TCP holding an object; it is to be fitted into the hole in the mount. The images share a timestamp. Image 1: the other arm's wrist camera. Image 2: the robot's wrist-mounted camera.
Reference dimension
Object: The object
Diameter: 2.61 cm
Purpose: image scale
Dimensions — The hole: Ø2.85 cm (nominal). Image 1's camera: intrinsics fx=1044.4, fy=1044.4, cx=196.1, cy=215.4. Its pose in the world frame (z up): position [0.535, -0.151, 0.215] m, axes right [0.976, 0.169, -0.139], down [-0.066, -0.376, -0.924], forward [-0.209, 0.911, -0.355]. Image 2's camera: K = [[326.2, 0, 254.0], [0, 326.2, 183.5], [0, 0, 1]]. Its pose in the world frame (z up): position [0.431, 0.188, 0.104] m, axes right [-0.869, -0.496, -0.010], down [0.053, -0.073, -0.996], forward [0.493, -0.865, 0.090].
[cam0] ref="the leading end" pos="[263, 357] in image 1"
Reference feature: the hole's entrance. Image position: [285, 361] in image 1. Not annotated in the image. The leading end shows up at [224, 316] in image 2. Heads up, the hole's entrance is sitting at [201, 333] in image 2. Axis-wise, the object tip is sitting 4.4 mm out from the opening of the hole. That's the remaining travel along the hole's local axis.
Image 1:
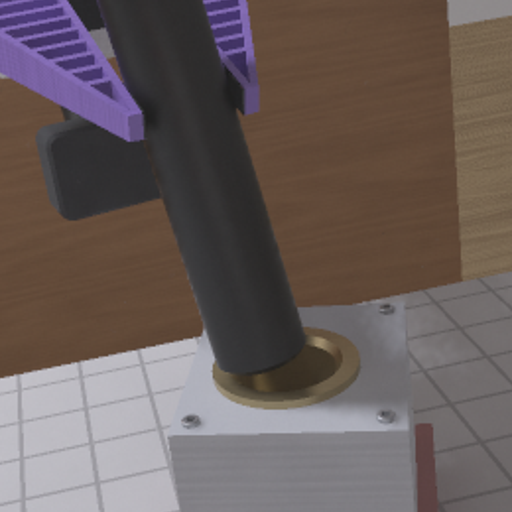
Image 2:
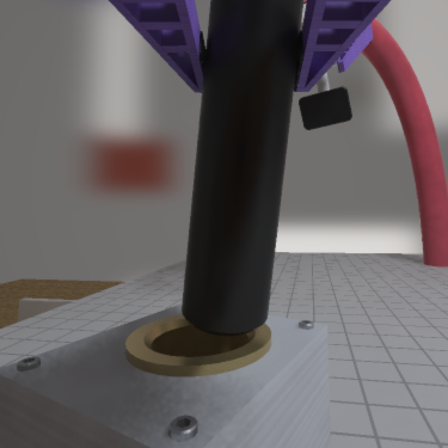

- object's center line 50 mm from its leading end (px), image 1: [210, 191]
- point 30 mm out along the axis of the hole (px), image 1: [273, 266]
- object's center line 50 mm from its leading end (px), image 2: [241, 152]
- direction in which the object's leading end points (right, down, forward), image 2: [-0.11, 0.99, 0.07]
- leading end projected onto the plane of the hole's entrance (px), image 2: [224, 331]
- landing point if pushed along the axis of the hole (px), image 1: [265, 370]

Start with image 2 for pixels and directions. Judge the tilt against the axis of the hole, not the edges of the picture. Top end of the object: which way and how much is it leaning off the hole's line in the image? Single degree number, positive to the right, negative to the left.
5°

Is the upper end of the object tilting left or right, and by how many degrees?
Right, 5 degrees

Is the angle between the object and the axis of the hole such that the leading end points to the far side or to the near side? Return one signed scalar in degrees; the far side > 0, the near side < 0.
10

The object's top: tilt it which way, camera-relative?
Away from the camera.

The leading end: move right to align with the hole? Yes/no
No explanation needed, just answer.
no

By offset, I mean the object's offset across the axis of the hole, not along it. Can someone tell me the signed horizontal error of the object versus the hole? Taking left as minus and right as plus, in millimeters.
+7 mm

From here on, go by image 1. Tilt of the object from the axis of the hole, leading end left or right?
right

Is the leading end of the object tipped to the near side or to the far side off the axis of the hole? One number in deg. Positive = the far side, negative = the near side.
-6
